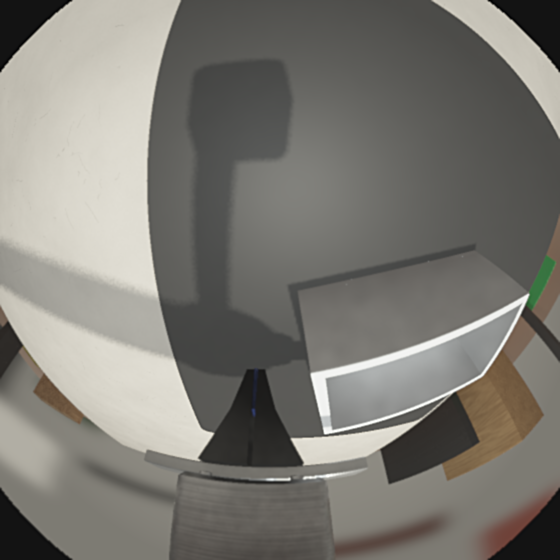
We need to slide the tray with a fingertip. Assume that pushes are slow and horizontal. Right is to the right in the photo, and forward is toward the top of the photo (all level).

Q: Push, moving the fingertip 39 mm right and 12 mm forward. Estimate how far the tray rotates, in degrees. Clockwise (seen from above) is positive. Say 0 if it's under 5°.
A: 0

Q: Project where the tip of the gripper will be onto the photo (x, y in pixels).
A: (331, 357)
